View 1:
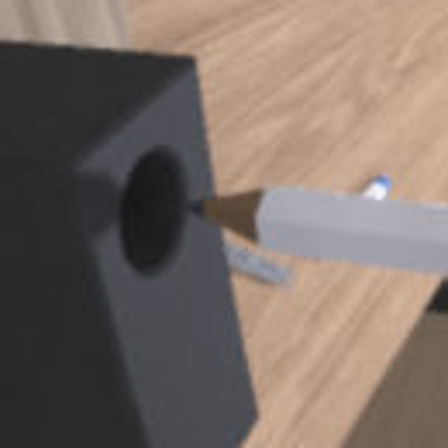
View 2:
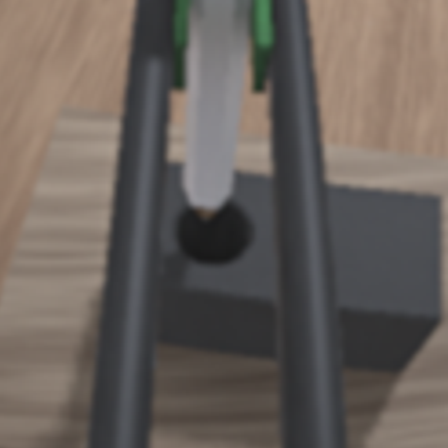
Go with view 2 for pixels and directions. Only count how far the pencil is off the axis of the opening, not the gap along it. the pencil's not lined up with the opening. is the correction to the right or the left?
to the right
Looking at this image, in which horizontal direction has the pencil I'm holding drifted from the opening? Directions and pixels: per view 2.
To the left.
